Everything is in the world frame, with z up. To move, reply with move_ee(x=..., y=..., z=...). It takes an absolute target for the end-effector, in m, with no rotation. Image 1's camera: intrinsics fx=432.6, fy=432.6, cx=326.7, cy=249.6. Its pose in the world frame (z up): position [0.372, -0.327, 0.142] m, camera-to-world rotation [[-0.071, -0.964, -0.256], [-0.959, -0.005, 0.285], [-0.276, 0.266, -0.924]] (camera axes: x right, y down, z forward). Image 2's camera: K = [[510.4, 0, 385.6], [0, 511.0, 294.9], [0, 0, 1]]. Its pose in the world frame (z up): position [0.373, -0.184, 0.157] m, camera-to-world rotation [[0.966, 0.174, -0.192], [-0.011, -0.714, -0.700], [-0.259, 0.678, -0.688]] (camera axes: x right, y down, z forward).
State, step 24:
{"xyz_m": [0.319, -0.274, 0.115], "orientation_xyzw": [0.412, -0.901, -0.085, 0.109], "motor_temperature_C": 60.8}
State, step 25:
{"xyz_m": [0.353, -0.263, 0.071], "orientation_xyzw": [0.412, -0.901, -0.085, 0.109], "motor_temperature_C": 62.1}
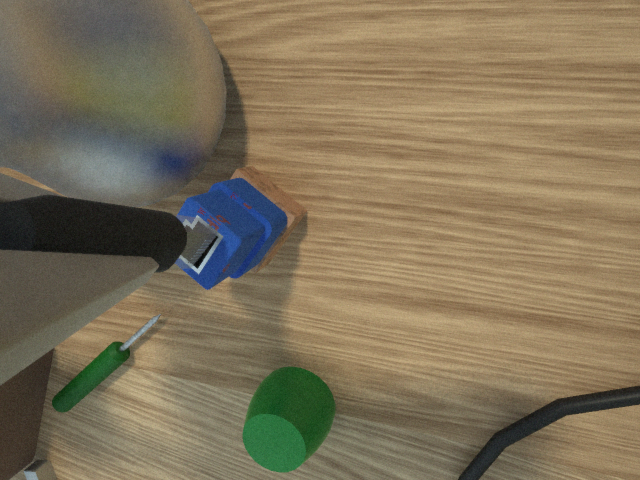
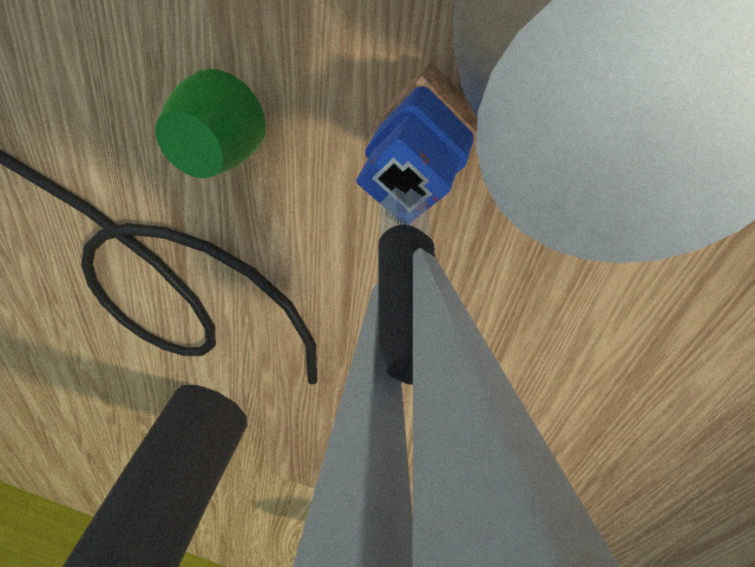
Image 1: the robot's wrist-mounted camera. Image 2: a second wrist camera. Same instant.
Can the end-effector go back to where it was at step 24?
move_ee(x=0.319, y=-0.274, z=0.115)
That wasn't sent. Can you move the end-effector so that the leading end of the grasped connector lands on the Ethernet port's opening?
move_ee(x=0.351, y=-0.260, z=0.066)
